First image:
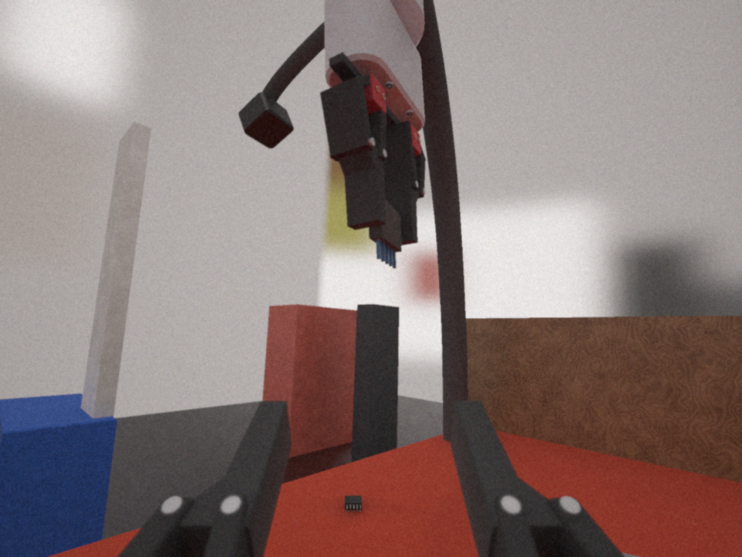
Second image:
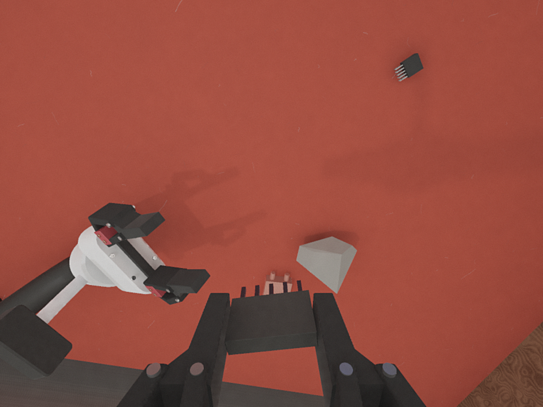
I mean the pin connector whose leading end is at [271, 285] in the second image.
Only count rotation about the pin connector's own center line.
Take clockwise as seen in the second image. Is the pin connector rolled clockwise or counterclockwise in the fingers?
counterclockwise
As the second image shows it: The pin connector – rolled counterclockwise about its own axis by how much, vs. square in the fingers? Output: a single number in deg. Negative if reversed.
8
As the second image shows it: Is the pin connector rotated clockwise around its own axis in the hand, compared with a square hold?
no
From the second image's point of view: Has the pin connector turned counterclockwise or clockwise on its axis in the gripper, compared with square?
counterclockwise
